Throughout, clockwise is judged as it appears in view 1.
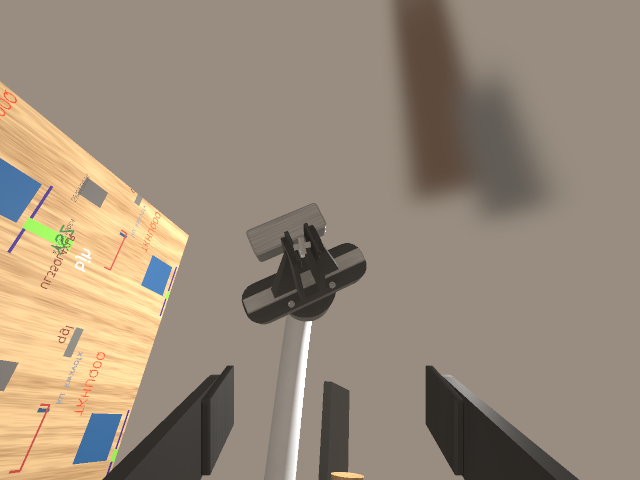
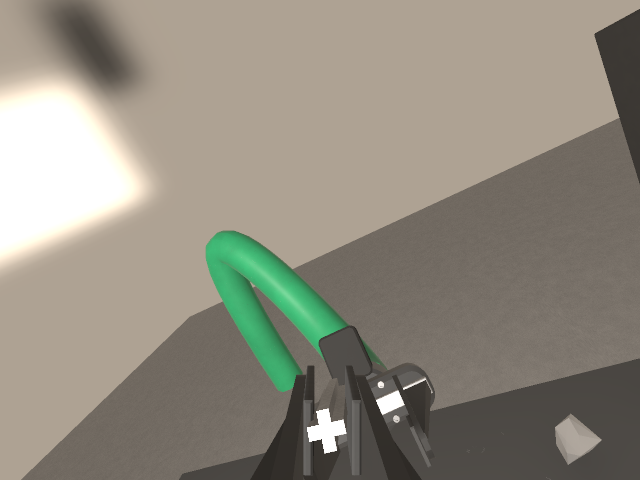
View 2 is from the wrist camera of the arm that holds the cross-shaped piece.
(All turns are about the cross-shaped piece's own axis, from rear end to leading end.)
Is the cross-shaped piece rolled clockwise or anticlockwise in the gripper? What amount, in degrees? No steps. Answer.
Clockwise, 13°

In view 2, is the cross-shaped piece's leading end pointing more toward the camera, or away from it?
Away
